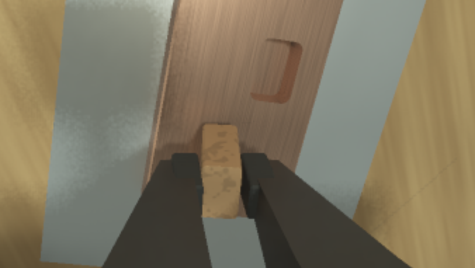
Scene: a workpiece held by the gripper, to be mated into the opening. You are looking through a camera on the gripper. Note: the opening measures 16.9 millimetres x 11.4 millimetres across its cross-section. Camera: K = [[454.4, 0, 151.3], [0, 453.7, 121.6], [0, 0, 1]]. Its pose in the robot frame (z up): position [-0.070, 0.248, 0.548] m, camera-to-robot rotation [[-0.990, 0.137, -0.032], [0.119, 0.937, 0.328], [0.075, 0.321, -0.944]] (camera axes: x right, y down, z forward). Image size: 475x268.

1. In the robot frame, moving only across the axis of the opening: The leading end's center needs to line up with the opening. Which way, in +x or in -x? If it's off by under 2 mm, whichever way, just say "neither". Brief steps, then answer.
Move right ≈ 15.2 mm, along [-0.99, 0.12, 0.00]
Move down in the image ≈ -20.2 mm, along [0.12, 0.99, 0.00]
x: 15.2 × -0.99 + -20.2 × 0.12 = -17.5 mm
Answer: -x

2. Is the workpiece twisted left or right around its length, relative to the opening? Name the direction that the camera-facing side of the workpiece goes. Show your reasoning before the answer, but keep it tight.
Across its leading end, its midline runs from [201, 147] to [235, 149]
Matched to the opening, that would run from [202, 145] to [235, 151]
So it's rolled about 9° left
Answer: Left

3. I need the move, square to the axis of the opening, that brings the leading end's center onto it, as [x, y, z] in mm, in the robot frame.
[-17.5, -18.2, 0.0]

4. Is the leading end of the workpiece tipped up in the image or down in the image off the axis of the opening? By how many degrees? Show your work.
Leading end at [218, 148]
20 mm back along its center line: [219, 192]
If it were straight, that would be at [237, 181]
The difference has a component of 11.8 px down in the image
At about 3.91 px/mm, that's 11.8 / 3.91 = 3.0 mm
Its rear end leans asin(3.0 / 20) = 9° that way, so its leading end points up in the image
Answer: 9 deg up

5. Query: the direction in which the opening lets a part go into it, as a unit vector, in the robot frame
[0.00, 0.00, -1.00]

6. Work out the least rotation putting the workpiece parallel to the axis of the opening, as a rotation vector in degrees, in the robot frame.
[7, -12, 0]

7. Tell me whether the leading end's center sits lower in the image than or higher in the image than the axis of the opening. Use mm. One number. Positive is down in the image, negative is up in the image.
+20.2

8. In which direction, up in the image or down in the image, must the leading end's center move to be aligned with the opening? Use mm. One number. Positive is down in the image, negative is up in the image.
-20.2

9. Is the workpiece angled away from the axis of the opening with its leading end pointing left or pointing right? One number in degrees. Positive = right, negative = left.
+11

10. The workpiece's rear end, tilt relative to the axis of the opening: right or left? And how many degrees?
11 deg left

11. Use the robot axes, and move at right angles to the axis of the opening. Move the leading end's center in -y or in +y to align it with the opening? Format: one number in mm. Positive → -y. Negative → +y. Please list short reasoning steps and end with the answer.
Move right ≈ 15.2 mm, along [-0.99, 0.12, 0.00]
Move down in the image ≈ -20.2 mm, along [0.12, 0.99, 0.00]
y: 15.2 × 0.12 + -20.2 × 0.99 = -18.2 mm
Answer: +18.2

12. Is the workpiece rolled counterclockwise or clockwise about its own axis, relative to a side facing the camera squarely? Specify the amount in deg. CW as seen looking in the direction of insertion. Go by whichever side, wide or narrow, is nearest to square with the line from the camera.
5 deg clockwise
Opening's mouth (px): [276, 71]
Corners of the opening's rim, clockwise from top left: [263, 36], [304, 43], [288, 104], [248, 99]
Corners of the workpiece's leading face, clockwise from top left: [203, 123], [237, 125], [233, 172], [200, 170]
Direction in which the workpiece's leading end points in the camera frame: [0.12, -0.46, 0.88]
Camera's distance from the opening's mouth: 12.6 cm
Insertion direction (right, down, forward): [-0.07, -0.32, 0.94]
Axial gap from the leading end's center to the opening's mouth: 3.2 mm
